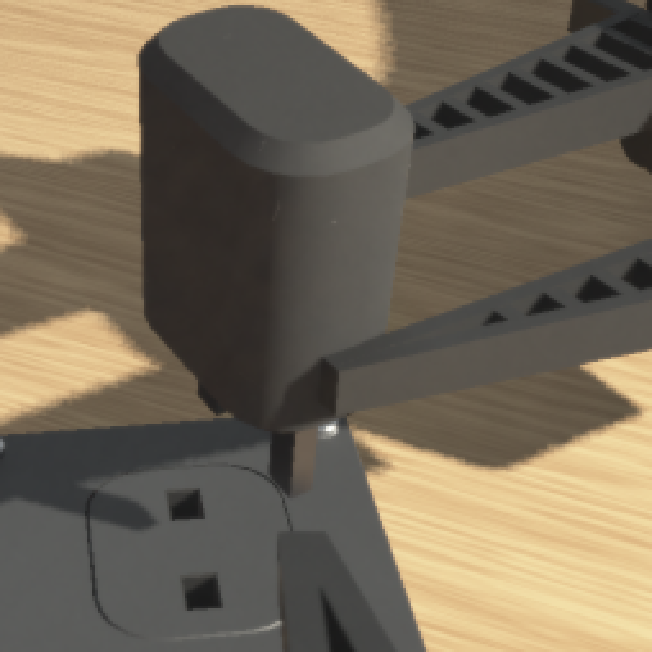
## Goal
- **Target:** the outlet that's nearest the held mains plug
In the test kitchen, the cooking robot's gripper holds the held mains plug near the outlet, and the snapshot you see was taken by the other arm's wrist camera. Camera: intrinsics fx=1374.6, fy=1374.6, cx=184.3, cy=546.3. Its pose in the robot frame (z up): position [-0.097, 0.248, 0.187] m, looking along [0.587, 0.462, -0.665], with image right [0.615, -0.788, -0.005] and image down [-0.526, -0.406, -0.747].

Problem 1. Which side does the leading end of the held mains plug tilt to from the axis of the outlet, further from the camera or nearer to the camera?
further
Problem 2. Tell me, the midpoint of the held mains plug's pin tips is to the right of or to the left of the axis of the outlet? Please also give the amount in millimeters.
right, 9 mm
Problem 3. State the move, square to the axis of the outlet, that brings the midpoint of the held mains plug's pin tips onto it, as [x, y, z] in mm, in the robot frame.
[-10.3, 4.2, 0.0]
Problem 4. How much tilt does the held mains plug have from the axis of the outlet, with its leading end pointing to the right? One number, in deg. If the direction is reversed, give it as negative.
-1
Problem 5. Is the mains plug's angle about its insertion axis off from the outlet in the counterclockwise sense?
Yes.
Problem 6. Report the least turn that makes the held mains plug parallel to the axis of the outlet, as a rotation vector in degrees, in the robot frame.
[-4, 4, 0]
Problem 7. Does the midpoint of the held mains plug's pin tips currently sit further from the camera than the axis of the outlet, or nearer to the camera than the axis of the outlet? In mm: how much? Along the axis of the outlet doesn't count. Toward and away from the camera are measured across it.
further, 6 mm
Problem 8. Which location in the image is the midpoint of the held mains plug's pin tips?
x=252, y=442
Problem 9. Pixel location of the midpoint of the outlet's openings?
x=192, y=545
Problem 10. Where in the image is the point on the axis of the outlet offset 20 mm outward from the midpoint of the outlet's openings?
x=192, y=450
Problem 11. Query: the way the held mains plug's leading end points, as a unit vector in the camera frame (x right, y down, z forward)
[0.00, 0.68, 0.73]
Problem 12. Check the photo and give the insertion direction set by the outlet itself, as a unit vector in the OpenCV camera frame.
[0.01, 0.75, 0.66]
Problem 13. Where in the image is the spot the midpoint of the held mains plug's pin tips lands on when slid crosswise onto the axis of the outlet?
x=192, y=464
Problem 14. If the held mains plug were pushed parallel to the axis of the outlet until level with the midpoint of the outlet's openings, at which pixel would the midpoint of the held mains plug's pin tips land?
x=249, y=523
